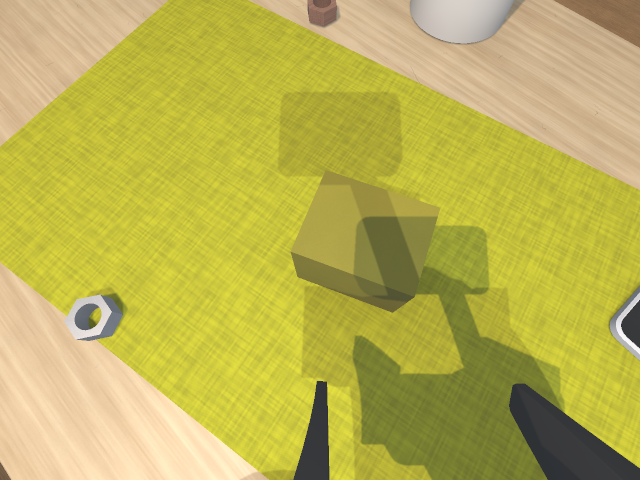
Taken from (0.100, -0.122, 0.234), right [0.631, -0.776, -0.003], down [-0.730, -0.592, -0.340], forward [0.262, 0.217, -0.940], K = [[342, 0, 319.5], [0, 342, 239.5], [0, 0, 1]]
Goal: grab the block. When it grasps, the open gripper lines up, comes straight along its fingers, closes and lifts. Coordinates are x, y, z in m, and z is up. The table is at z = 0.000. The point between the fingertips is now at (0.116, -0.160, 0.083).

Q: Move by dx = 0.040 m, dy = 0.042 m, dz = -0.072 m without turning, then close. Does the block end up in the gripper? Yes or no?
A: No

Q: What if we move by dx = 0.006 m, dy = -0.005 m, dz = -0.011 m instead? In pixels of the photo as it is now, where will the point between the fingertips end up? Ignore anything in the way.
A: (429, 387)

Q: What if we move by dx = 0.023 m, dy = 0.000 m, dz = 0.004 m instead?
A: (452, 347)
